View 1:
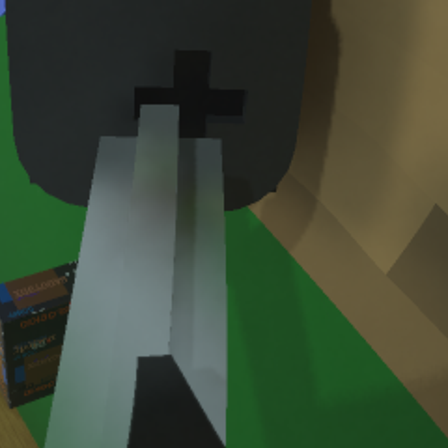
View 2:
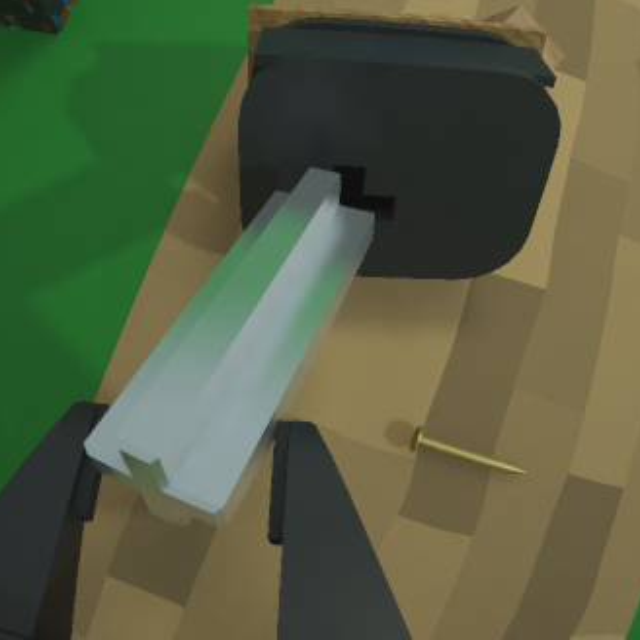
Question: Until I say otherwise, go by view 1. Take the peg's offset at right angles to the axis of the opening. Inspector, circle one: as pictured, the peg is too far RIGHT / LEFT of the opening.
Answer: Left
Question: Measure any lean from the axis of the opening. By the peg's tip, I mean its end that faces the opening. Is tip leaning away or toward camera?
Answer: toward
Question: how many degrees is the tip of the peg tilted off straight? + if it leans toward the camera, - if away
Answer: +19°
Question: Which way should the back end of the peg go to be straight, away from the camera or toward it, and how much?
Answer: Toward the camera, 19 degrees.
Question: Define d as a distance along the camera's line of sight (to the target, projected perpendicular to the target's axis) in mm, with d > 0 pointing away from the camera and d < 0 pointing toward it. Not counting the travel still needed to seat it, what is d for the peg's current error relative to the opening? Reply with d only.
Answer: 5
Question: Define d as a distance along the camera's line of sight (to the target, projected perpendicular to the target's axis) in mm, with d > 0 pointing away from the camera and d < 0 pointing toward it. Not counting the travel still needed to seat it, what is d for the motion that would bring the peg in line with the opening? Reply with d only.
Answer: -5
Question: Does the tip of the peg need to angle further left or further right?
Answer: Further left
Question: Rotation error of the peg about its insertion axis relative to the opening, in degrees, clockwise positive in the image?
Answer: -2
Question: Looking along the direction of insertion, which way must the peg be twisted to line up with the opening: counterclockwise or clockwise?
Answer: clockwise
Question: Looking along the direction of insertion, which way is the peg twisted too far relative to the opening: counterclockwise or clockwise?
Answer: counterclockwise
